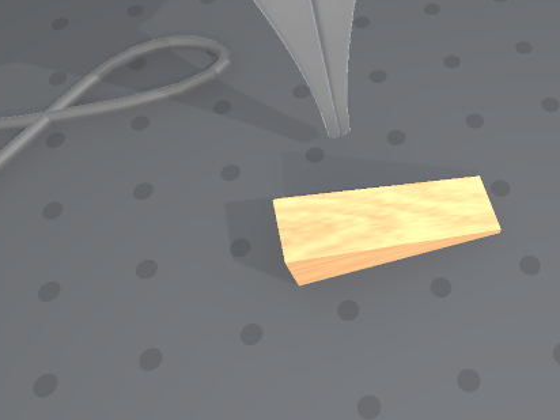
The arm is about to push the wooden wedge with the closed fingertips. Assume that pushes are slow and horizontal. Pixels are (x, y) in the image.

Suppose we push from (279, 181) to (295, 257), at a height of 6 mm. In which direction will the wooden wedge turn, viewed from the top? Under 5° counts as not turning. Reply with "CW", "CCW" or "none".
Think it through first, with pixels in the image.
In the image, it goes mostly down.
The center of mass is at (366, 228).
The push's line passes left of the center of mass.
Pushing down, left of the center of mass, turns it counterclockwise.
Answer: CCW
